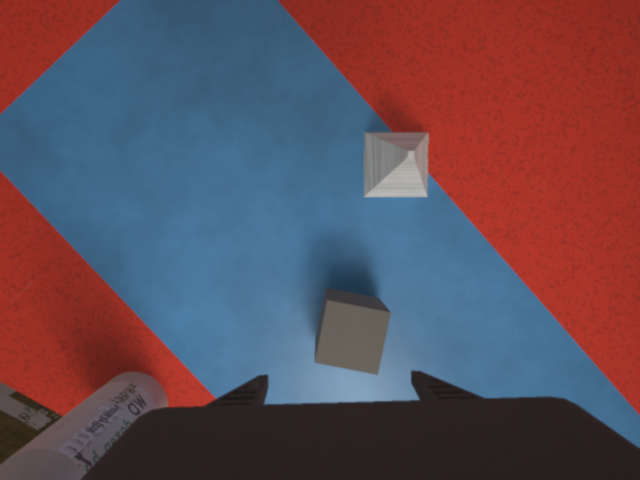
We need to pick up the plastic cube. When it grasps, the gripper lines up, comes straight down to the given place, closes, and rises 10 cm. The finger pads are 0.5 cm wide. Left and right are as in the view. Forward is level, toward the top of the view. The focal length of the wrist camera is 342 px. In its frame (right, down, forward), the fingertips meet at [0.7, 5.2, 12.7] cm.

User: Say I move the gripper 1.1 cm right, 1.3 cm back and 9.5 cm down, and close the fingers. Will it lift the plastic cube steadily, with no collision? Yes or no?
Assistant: Yes

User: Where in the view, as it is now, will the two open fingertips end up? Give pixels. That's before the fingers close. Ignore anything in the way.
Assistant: [306, 332] and [388, 330]
